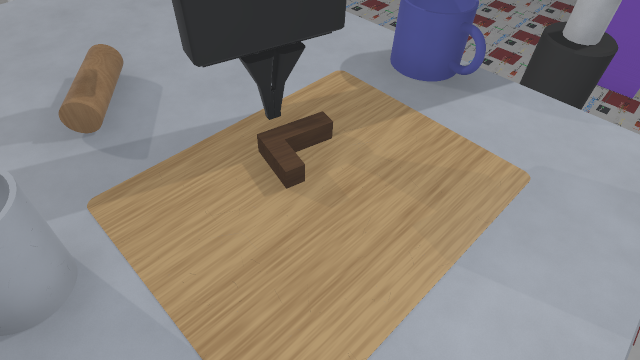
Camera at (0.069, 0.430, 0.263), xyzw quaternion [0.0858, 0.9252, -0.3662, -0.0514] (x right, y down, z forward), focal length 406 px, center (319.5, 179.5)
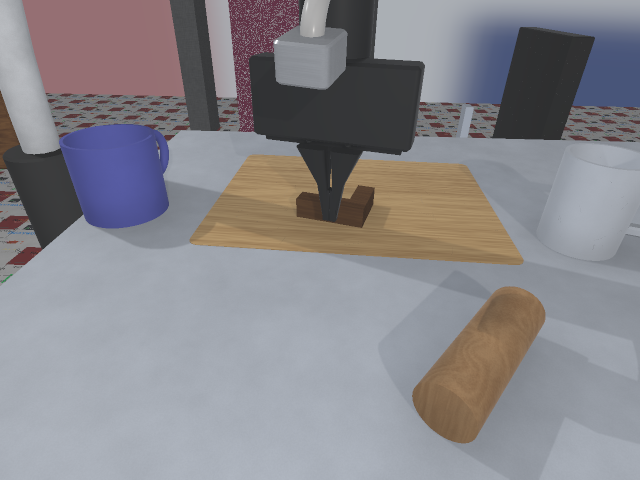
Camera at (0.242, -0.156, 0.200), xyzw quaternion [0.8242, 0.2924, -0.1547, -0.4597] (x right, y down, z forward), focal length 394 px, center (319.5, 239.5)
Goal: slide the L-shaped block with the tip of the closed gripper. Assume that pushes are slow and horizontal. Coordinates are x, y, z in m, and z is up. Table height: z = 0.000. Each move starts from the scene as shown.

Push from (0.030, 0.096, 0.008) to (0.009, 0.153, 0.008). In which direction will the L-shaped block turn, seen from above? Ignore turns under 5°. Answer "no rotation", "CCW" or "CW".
CW

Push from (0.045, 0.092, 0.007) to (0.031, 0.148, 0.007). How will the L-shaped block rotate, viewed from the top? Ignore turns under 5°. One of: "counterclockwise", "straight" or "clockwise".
straight

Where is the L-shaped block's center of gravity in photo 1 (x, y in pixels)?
(292, 145)

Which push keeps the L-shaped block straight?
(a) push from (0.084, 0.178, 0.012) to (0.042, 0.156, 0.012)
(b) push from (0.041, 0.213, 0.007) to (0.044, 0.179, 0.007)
(a)

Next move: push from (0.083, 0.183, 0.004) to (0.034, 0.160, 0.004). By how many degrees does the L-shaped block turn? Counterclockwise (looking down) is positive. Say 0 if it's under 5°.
9

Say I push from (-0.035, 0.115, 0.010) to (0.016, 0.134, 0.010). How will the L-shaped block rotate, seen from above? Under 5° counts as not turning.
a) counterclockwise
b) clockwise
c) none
a
